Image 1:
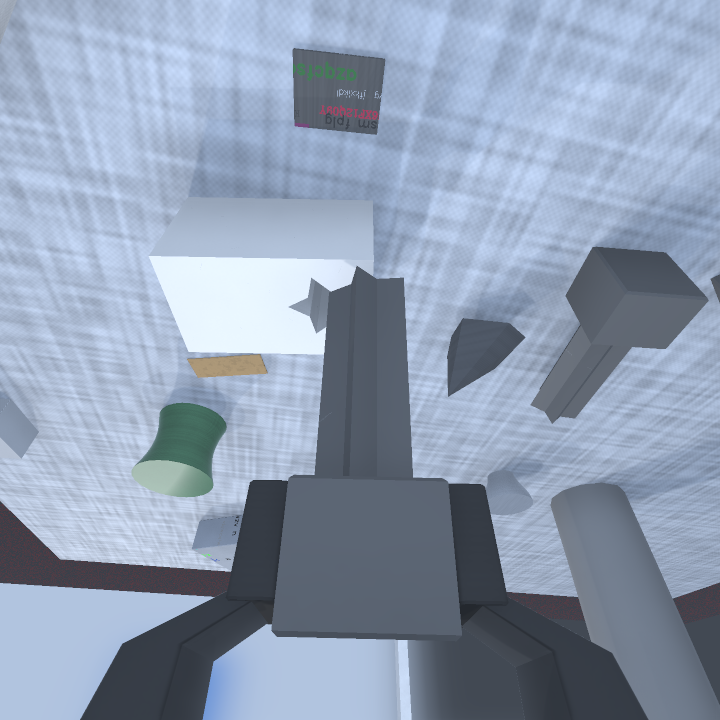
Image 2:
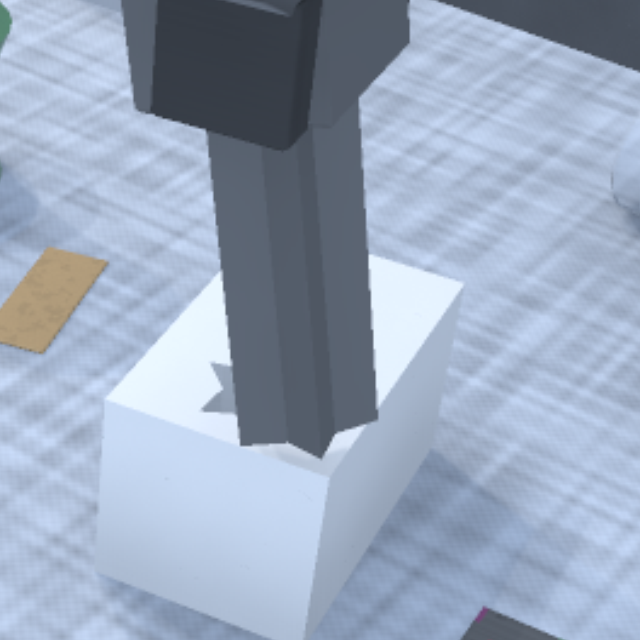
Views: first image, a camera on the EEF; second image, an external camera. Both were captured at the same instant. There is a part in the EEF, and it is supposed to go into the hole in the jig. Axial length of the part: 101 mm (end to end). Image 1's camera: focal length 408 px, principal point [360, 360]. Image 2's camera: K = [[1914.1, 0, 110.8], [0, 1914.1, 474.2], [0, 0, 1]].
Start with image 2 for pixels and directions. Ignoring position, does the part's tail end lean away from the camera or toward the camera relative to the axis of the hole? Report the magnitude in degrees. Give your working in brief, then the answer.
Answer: If it were straight, the part would be seen about 53° from end-on
It's seen about 58° from end-on
Its tail end leans 58 - 53 = 5° away from the camera, so its leading end points toward the camera
=> Away, 5 degrees

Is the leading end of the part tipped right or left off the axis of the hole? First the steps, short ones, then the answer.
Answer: Leading end at [303, 421]
50 mm back along its center line: [283, 187]
If it were straight, that would be at [336, 198]
The difference has a component of 53.7 px left
At about 5.6 px/mm, that's 53.7 / 5.6 = 9.6 mm
Its tail end leans asin(9.6 / 50) = 11° that way, so its leading end points right
=> Right

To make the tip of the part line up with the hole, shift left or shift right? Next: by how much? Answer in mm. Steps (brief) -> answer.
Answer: Leading end at [303, 421], hole at [262, 394]
Gap along the axis ≈ 9.9 mm
Pushed straight in, it lands at [298, 461]
Its miss has a component of 44.4 px right
Scale that way ≈ 4.97 px/mm
Offset = 44.4 / 4.97 = 8.9 mm
=> Left, 8.9 mm

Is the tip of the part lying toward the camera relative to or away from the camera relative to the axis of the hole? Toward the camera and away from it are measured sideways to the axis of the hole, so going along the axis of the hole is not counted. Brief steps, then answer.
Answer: Image 2: leading end at [303, 421], hole at [262, 394]
Image 1: leading end at [369, 293], hole at [325, 307]
Let g be the gap along the axis, d the offset away from image 2's camera, and s the offset to the right in image 2
s ≈ 8.9 mm
In image 2 it looks -4.3 mm out along the axis: 0.81 g + 0.59 d - 0.01 s = -4.3
In image 1 it looks 14.8 mm across the axis (right is positive): -0.9 d - 0.44 s = 14.8
Solving: g = 9.9 mm, d = -20.8 mm
=> Toward
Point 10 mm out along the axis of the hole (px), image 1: [323, 324]
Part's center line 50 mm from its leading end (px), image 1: [367, 423]
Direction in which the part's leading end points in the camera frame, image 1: [0.02, -0.85, 0.52]
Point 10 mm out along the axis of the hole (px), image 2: [267, 354]
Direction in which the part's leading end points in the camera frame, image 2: [0.13, 0.83, 0.54]
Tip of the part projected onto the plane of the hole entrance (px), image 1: [369, 276]
